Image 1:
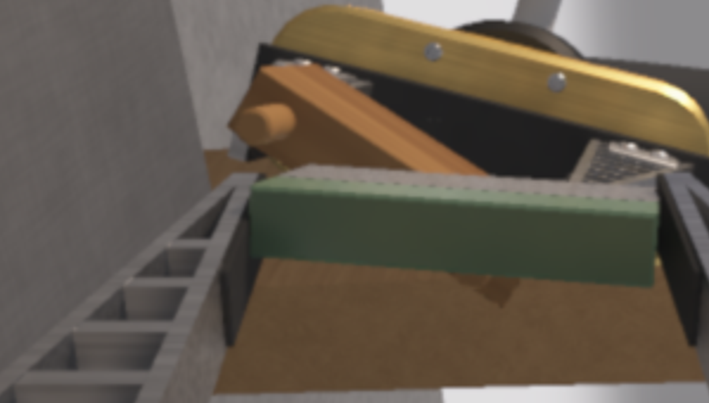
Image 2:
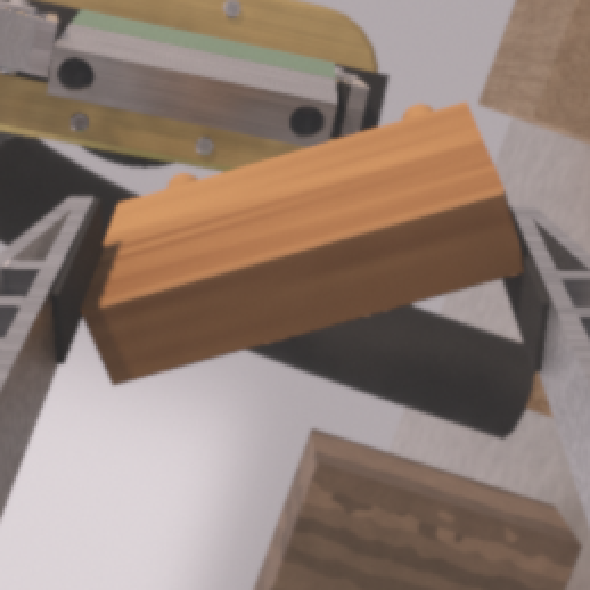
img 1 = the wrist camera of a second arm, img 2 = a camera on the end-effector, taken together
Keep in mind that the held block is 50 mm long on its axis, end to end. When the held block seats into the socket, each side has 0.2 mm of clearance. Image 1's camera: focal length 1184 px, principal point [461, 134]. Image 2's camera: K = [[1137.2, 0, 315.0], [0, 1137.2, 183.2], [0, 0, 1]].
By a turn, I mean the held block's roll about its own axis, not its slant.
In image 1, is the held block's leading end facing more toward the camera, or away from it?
Toward

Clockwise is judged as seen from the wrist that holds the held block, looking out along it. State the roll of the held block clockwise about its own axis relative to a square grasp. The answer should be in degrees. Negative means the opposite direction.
-18

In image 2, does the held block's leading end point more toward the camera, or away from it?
Away

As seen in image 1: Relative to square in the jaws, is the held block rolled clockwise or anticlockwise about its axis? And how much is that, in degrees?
18 degrees clockwise

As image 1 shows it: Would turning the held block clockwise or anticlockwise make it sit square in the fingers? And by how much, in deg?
18 degrees anticlockwise
